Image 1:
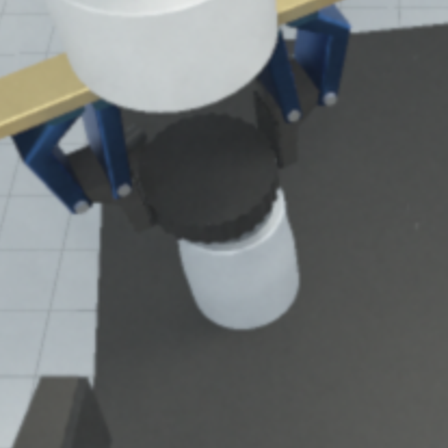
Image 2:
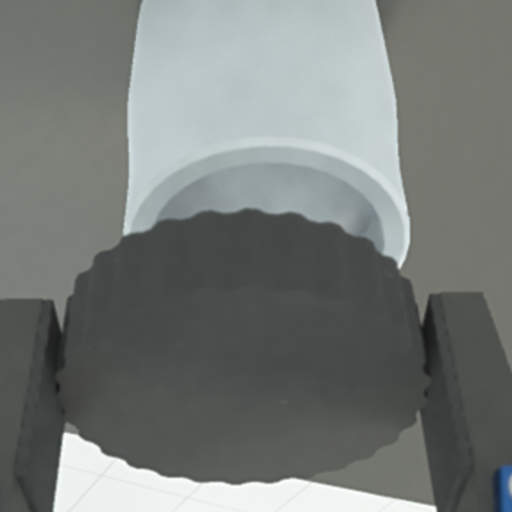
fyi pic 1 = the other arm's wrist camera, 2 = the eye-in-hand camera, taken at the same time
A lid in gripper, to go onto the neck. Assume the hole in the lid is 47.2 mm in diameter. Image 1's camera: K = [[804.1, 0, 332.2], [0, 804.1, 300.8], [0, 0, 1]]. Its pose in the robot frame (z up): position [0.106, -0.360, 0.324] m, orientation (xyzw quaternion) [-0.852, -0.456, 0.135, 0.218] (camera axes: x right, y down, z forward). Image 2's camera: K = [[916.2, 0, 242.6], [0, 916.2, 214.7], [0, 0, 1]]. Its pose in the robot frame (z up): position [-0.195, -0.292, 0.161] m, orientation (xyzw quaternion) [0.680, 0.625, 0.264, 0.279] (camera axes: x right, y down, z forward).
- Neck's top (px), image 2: (266, 250)
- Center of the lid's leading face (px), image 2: (241, 326)
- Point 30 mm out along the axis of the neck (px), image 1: (215, 157)
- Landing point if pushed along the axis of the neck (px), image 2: (240, 252)

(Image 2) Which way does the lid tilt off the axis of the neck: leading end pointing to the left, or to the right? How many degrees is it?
0°
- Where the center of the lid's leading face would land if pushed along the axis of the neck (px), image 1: (218, 210)
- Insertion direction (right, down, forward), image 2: [-0.01, -0.71, 0.71]
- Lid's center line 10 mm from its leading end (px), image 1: (208, 171)
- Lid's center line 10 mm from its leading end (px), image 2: (242, 384)
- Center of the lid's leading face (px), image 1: (212, 187)
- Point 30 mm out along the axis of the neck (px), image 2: (273, 409)

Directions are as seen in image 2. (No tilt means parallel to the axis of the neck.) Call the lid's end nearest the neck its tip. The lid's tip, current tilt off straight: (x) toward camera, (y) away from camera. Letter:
x
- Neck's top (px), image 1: (227, 205)
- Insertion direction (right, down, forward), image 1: [0.03, 0.49, 0.87]
